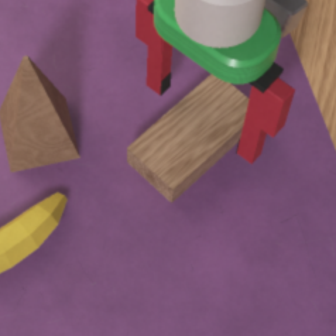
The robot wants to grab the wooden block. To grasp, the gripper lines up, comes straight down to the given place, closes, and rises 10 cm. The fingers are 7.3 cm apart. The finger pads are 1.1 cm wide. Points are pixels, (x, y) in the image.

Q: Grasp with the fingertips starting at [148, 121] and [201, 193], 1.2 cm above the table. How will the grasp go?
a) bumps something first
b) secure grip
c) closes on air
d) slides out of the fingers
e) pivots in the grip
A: b
